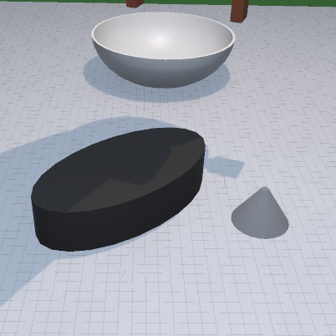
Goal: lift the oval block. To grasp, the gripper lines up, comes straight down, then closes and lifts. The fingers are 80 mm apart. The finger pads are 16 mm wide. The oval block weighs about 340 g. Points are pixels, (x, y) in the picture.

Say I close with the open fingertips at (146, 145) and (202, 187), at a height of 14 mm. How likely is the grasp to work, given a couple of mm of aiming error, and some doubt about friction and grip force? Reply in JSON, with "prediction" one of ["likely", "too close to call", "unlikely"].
{"prediction": "too close to call"}
